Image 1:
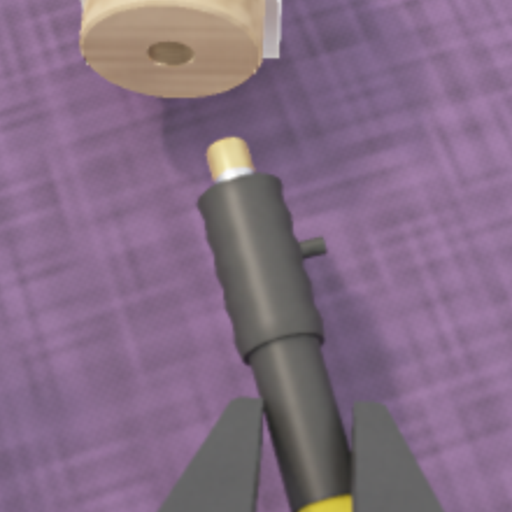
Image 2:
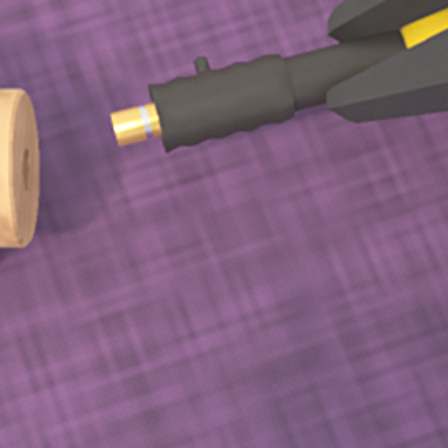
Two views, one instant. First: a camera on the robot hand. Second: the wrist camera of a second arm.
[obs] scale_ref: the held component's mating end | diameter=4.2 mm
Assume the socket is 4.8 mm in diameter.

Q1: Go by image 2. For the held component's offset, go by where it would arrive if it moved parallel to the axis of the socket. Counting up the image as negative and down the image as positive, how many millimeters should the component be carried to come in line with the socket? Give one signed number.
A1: +5 mm
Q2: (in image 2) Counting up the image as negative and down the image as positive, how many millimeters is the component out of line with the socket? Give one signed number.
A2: -5 mm
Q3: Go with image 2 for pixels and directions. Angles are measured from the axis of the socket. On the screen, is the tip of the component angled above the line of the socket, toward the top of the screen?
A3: No
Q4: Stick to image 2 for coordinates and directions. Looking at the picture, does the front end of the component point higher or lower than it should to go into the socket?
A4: lower
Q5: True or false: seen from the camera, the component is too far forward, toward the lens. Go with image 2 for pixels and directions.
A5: False
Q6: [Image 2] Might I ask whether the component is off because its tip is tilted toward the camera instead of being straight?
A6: Yes
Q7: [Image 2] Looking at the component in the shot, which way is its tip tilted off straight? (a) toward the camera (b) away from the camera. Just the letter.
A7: a
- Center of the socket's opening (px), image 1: [170, 54]
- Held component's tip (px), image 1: [226, 148]
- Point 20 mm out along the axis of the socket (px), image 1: [155, 230]
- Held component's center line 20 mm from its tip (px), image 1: [277, 329]
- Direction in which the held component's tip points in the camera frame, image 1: [-0.25, -0.92, 0.29]
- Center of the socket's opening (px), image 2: [26, 169]
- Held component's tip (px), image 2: [114, 130]
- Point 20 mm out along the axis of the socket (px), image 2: [190, 173]
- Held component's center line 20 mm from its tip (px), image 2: [269, 90]
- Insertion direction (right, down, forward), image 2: [-1.00, -0.02, 0.00]
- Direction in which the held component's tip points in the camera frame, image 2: [-0.96, 0.27, -0.07]
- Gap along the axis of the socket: 10 mm
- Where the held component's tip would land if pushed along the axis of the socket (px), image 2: [31, 128]
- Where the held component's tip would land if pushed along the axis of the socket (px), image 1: [231, 60]
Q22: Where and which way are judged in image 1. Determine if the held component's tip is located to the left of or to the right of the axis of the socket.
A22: Right
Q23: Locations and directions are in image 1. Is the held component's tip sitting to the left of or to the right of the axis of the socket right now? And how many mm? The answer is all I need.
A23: Right, 6 mm
